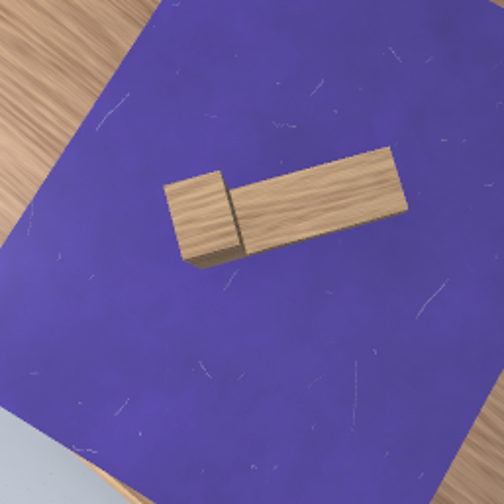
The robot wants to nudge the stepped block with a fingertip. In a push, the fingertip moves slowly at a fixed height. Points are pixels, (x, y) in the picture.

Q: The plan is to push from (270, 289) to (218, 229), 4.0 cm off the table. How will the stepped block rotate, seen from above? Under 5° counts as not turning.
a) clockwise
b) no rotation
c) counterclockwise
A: a
